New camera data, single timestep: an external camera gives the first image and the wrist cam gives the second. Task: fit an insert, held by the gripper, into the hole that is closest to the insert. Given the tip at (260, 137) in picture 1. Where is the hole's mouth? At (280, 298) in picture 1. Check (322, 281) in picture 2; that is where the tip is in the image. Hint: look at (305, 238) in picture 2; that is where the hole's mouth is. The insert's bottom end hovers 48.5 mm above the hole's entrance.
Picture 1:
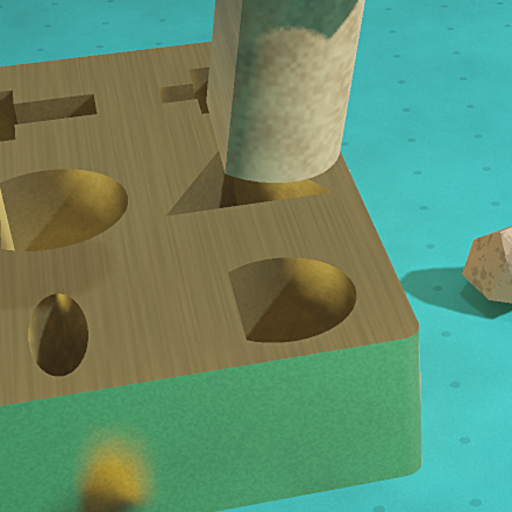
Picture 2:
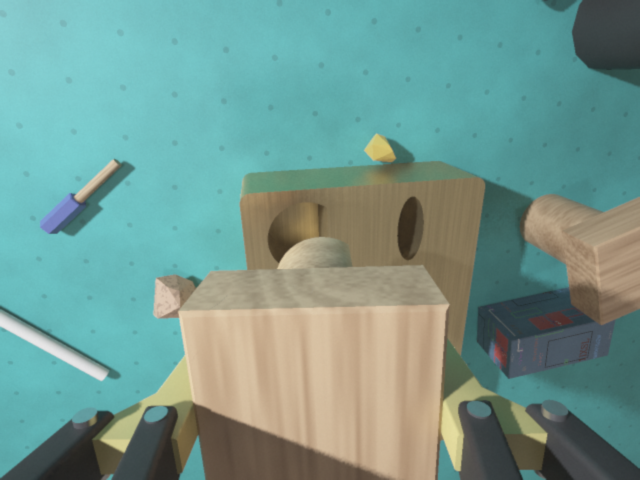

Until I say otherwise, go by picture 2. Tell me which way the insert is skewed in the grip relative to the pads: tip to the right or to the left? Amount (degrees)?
0 deg
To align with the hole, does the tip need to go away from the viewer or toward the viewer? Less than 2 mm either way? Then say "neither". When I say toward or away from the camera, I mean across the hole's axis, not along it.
neither
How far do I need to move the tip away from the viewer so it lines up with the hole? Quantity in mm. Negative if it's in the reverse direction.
0
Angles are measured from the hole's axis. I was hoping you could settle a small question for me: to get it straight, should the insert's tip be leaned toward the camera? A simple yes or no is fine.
Yes
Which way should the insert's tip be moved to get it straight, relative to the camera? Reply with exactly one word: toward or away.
toward
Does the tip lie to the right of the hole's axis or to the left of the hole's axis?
Right
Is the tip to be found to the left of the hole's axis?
No
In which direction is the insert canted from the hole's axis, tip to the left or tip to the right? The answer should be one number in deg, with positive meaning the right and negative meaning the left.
8
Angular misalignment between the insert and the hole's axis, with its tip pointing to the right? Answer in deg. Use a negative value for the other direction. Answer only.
8
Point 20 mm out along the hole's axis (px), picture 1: (274, 235)
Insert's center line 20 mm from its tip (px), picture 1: (269, 65)
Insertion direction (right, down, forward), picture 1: [0.02, 0.79, 0.62]
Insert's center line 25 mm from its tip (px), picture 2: (321, 309)
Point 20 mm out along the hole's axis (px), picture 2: (310, 254)
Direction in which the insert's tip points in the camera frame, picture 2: [0.02, -0.29, 0.96]
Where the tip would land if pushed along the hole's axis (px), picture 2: (307, 238)
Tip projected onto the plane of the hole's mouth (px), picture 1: (276, 298)
